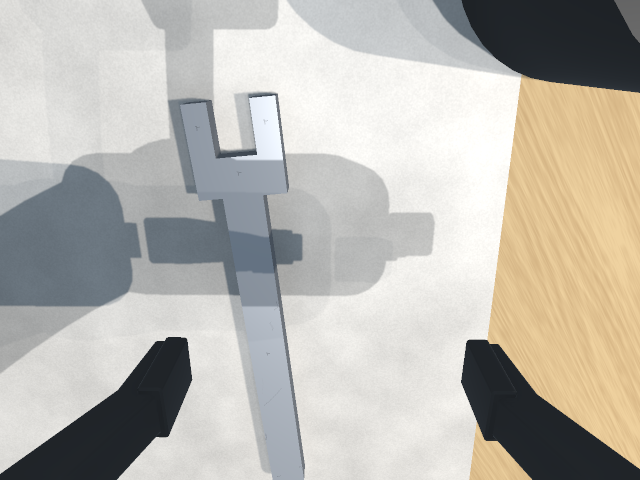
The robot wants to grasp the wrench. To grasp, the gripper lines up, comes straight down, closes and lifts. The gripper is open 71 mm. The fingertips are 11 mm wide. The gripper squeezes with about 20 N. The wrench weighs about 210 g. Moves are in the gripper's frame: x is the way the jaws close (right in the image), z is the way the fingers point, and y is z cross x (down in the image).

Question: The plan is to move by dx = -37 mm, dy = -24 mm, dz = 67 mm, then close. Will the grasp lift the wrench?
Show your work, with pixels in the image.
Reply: Open fingertips: [135, 196] and [324, 197]
Their height above the table: 5 mm
Way in: clear.
The fingers overlap it by 4 mm from their tips.
Width at the pads: 33 mm
Once gripped, the pads press on it head-on.
Weight: about 210 g
Center of mass: [262, 303], 47 mm horizontally from the middle of where it's gripped
The pads can hold that.
Answer: Yes.
